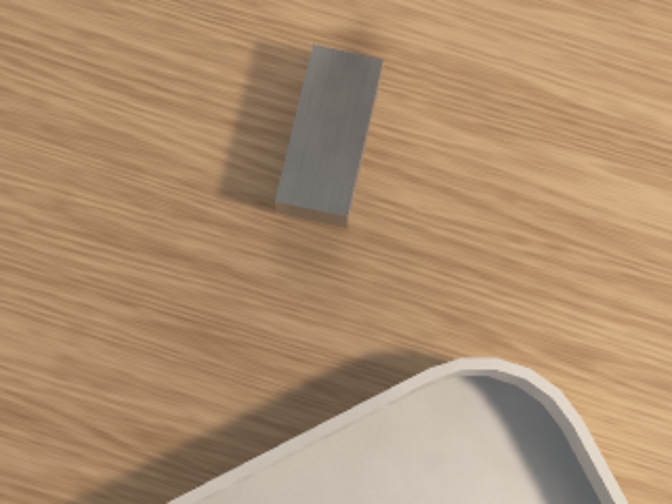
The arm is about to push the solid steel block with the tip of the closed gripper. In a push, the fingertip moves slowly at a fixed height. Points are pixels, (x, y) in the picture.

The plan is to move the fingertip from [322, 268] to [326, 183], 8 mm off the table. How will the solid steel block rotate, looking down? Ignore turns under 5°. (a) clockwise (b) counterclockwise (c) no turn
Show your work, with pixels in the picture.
In the picture, it goes mostly up.
The center of mass is at [330, 136].
The push's line passes through the center of mass.
Pushing up, through the center of mass, slides it with almost no turn.
Answer: c
